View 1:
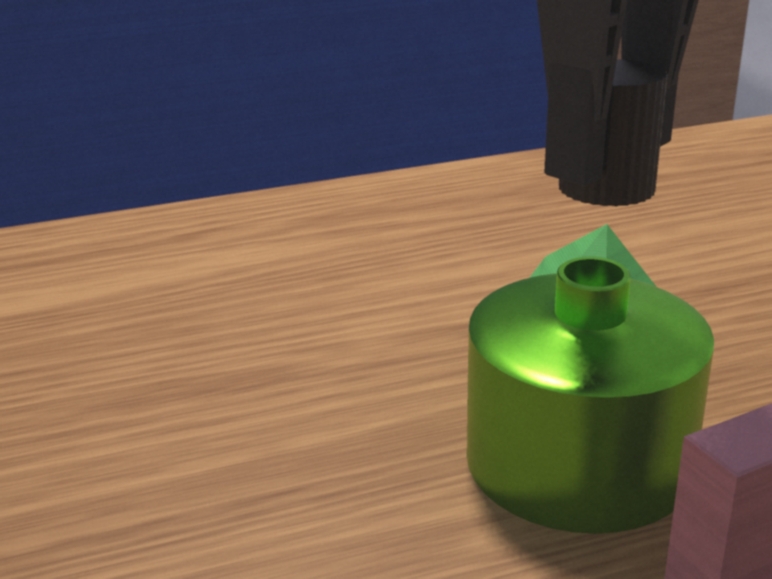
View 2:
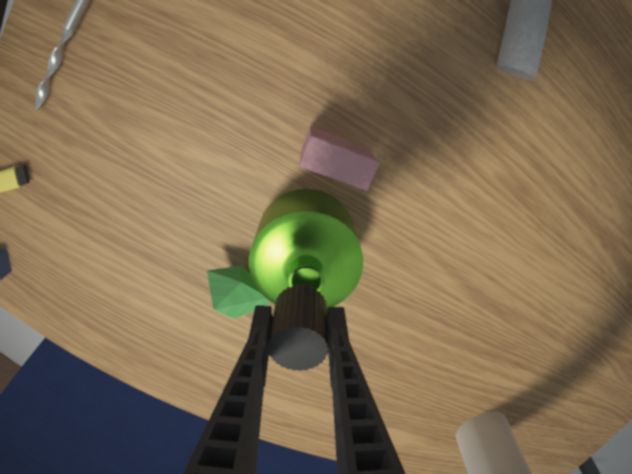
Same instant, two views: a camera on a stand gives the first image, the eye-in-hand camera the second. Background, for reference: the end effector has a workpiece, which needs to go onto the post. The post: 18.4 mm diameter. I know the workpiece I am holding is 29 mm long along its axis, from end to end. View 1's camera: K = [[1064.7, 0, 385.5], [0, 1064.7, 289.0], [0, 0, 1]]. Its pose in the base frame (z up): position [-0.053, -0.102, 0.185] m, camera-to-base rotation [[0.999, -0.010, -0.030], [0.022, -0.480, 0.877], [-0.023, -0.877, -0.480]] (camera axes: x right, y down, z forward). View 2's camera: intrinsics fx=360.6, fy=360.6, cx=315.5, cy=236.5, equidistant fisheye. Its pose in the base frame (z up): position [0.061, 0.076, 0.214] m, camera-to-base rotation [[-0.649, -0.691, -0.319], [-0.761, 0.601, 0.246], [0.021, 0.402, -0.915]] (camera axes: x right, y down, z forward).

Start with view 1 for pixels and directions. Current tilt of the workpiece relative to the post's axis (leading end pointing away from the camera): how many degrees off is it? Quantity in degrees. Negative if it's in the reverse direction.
-2

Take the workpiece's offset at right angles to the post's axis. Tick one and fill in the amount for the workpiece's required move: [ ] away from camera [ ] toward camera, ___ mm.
Toward camera, 1.7 mm
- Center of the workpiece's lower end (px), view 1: (606, 188)
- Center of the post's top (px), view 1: (593, 272)
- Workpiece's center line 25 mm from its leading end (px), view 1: (614, 87)
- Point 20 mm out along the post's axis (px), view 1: (599, 199)
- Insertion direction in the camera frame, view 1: [0.02, 0.88, 0.48]
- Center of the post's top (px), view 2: (306, 281)
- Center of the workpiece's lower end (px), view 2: (300, 306)
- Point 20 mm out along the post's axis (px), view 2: (306, 304)
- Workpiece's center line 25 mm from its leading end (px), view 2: (298, 343)
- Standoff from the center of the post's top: 22.4 mm
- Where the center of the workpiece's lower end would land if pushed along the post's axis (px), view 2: (301, 281)
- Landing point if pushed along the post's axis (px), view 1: (599, 269)
